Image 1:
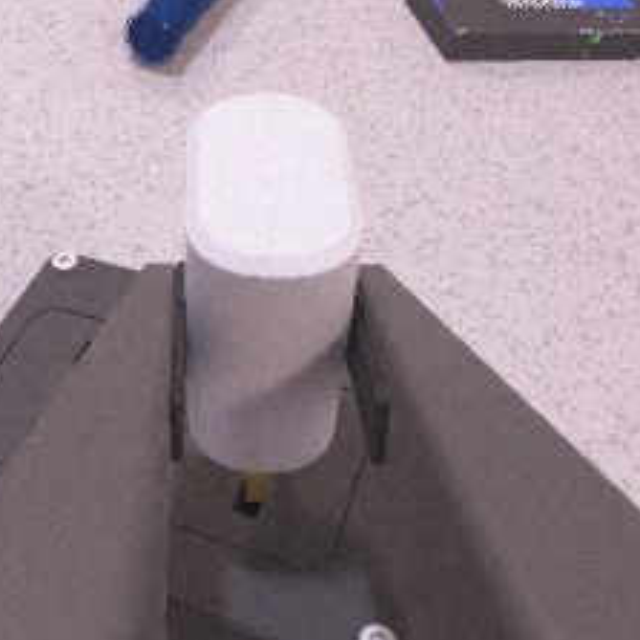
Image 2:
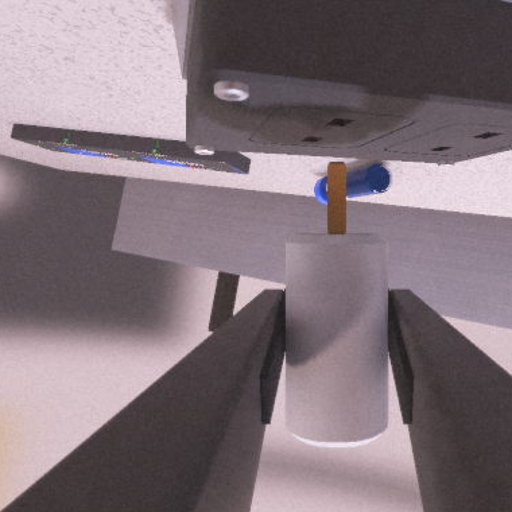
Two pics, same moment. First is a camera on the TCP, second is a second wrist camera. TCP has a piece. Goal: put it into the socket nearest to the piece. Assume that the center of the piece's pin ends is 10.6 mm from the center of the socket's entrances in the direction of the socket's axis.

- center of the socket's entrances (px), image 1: (268, 453)
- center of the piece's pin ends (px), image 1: (254, 437)
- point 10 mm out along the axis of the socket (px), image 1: (270, 420)
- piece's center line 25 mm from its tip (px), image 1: (259, 341)
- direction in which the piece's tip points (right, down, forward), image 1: [0.04, 0.74, 0.67]
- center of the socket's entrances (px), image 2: (324, 131)
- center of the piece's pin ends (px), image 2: (336, 169)
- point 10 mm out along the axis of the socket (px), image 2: (324, 169)
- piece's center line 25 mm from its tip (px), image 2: (336, 269)
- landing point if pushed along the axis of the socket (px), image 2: (336, 128)
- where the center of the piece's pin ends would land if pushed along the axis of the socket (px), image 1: (252, 472)
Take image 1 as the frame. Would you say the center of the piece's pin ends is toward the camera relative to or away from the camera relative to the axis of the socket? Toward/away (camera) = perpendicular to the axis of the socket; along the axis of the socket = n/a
toward
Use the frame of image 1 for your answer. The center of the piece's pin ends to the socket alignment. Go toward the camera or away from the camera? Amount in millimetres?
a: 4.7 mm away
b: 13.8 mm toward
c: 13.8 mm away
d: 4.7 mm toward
a
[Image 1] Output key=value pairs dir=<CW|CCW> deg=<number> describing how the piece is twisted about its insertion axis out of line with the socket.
dir=CCW deg=21
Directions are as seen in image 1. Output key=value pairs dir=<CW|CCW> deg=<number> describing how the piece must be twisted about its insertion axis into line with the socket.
dir=CW deg=21
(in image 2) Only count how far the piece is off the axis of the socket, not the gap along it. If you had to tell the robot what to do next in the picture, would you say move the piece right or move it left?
I'd say move it left.
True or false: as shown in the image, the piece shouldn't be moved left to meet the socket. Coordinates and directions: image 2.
False
